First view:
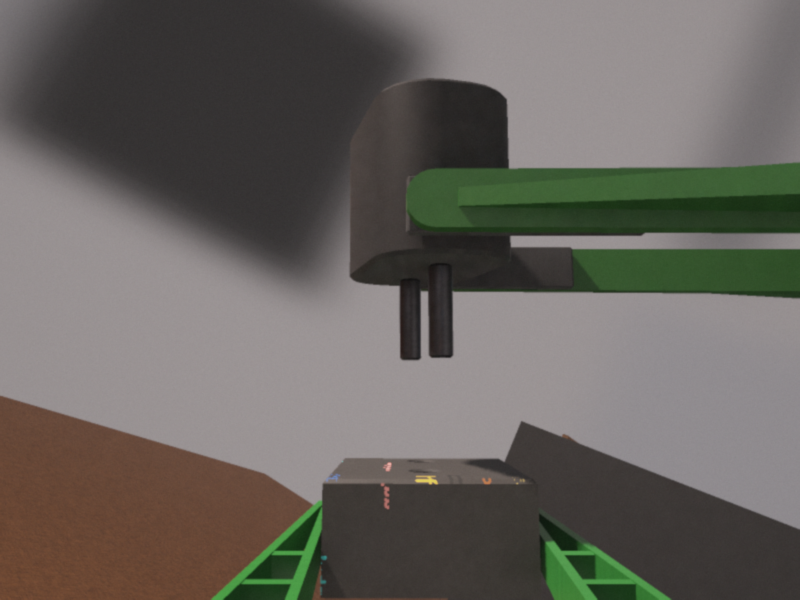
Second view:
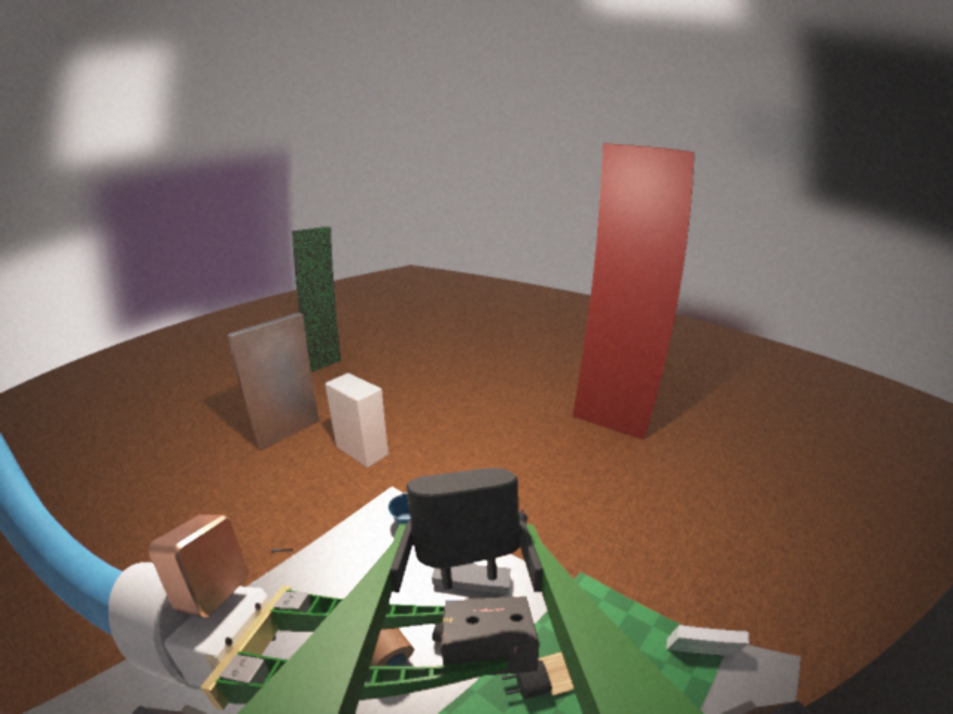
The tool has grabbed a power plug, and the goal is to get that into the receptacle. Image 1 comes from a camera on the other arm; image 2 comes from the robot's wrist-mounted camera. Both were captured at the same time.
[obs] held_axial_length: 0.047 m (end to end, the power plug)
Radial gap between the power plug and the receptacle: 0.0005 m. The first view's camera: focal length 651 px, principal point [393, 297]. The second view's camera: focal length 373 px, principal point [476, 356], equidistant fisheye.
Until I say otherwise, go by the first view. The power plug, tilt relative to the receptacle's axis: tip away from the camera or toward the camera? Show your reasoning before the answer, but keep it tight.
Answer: Tip at [424, 359]
30 mm back along its center line: [423, 205]
If it were straight, that would be at [423, 206]
The difference has a component of 1.6 px toward the camera
At about 1.48 px/mm, that's 1.6 / 1.48 = 1.1 mm
Its back end leans asin(1.1 / 30) = 2° that way, so its tip points away from the camera
Answer: away
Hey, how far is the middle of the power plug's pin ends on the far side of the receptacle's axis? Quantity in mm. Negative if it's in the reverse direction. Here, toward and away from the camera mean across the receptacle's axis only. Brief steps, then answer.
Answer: The first view: tip at [424, 359], receptacle at [422, 465]
The second view: tip at [470, 583], receptacle at [494, 619]
Let g be the gap along the axis, d the offset away from the first view's camera, and s the offset to the right in the first view
s ≈ 0.5 mm
In the first view it looks 19.6 mm out along the axis: 1.0 g + 0.1 d = 19.6
In the second view it looks -9.7 mm across the axis (right is positive): 1.0 d + 0.03 s = -9.7
Solving: g = 20.6 mm, d = -9.7 mm
Answer: -9.7
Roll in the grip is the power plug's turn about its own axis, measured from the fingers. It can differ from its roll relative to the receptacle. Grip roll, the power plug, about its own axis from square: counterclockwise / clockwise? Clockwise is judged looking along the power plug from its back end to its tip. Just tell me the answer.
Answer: counterclockwise
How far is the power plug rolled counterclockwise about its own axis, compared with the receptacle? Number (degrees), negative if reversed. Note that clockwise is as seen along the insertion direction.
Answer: 15
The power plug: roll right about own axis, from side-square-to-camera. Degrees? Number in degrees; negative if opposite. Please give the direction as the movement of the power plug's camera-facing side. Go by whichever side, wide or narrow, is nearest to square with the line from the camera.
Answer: 18
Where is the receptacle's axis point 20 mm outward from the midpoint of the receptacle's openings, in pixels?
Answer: [422, 365]
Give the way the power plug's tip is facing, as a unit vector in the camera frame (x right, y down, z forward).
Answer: [0.00, 0.99, -0.12]
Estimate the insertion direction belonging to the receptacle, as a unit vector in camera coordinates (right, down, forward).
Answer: [0.00, 0.99, -0.15]
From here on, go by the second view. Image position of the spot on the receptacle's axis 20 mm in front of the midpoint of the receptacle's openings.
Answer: [494, 583]
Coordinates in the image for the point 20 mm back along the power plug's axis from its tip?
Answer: [466, 542]
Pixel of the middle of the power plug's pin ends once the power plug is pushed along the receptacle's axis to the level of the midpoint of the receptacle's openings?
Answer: [472, 620]
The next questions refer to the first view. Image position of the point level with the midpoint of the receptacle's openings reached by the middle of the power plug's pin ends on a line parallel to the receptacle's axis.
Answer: [425, 470]
